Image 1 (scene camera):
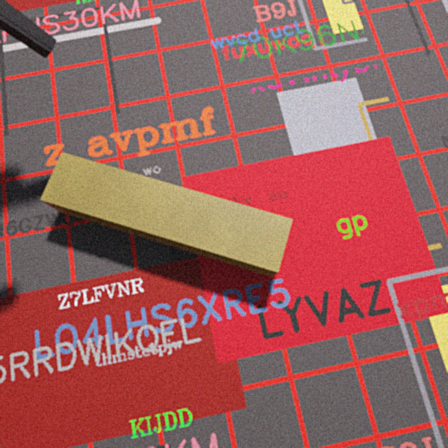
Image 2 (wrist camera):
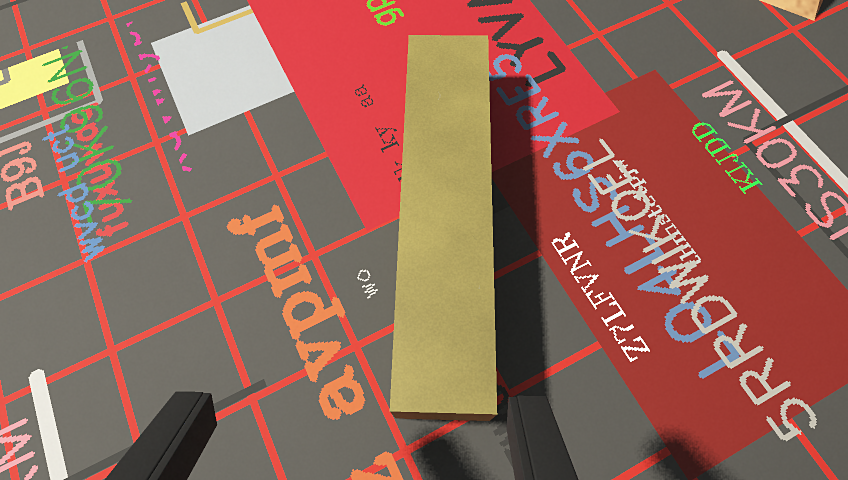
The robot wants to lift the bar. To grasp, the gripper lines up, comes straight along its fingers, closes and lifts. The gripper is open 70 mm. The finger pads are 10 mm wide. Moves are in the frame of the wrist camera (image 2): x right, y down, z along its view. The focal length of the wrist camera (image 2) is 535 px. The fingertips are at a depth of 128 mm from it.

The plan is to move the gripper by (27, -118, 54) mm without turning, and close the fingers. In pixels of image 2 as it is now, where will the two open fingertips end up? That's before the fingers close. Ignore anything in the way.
(354, 13) and (561, 12)

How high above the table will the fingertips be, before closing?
66 mm

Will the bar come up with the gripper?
No

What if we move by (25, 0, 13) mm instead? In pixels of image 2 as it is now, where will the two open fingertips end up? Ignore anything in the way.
(327, 393) and (593, 396)
